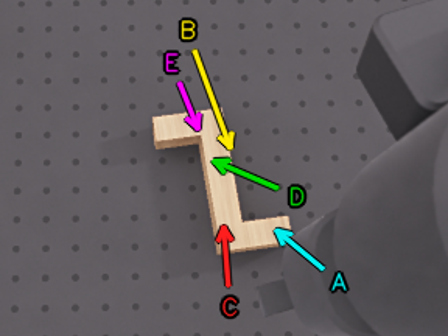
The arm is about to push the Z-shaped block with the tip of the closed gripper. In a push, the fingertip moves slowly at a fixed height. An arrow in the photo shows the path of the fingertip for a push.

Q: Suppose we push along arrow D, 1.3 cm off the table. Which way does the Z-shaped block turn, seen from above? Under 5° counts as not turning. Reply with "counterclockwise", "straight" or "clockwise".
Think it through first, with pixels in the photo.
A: The push goes from [276, 187] to [214, 161].
In the photo, it goes mostly left.
The center of mass is at [219, 181].
The push's line passes above the center of mass.
Pushing left, above the center of mass, turns it counterclockwise.
Answer: counterclockwise
